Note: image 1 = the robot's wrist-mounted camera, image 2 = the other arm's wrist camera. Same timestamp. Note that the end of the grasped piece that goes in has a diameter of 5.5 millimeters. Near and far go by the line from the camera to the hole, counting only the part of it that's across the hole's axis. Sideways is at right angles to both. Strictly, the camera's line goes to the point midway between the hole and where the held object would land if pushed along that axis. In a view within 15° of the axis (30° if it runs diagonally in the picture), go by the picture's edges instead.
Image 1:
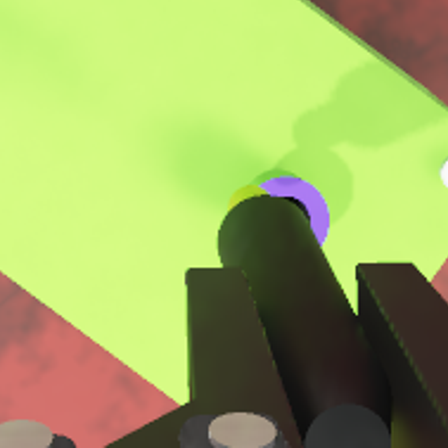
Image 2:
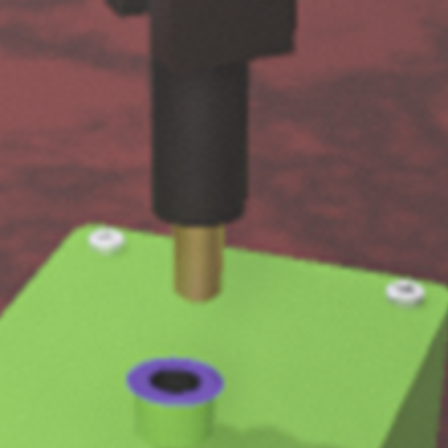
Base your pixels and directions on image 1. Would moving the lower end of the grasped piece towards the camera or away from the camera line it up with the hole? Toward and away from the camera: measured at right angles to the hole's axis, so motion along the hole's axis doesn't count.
Away
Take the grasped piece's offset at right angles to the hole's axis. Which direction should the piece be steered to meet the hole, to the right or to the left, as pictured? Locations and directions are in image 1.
It should be steered to the right.
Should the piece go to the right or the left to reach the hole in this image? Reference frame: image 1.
The right
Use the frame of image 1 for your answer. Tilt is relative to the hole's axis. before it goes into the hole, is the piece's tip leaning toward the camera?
yes
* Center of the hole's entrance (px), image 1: (285, 220)
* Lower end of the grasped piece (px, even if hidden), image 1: (250, 205)
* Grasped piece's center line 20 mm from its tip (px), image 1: (279, 277)
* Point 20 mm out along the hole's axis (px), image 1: (318, 283)
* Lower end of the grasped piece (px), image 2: (198, 295)
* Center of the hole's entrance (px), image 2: (175, 381)
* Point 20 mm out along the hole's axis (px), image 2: (182, 218)
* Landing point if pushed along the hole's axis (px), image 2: (195, 353)
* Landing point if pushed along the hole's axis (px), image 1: (241, 185)
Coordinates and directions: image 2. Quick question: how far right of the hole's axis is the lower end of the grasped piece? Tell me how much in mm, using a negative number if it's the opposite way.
+2.1
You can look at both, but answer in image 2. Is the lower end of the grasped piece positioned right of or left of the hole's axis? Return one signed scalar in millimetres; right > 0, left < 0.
+2.1
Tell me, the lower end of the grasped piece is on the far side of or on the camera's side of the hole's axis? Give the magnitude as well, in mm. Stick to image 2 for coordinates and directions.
6.7 mm to the far side
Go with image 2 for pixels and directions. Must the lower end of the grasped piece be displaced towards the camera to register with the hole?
Yes
